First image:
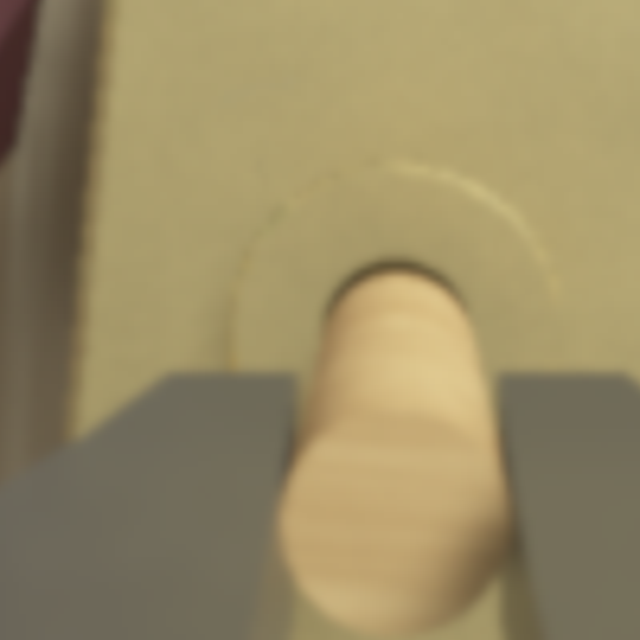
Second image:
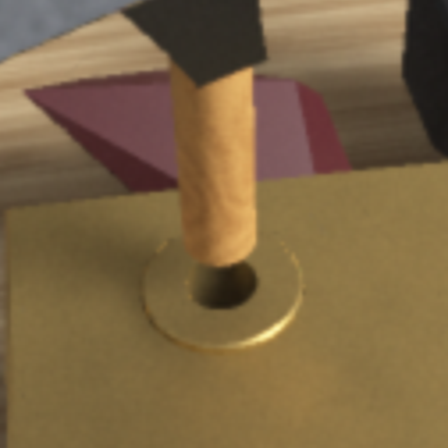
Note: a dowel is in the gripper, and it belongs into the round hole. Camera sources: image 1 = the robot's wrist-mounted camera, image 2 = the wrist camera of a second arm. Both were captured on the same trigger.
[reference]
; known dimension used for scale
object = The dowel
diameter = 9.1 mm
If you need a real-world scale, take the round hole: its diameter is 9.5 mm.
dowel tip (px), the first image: [396, 351]
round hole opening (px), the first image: [395, 333]
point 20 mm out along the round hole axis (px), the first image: [395, 379]
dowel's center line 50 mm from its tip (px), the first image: [396, 518]
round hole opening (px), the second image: [221, 282]
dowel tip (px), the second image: [219, 238]
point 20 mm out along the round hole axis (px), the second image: [216, 172]
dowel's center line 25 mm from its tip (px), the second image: [211, 86]
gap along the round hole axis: 8 mm
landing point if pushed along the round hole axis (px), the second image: [221, 282]
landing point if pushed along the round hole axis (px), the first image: [396, 333]
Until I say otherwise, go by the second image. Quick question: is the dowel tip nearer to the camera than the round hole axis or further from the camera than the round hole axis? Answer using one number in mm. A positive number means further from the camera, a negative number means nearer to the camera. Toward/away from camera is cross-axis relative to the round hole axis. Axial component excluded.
0
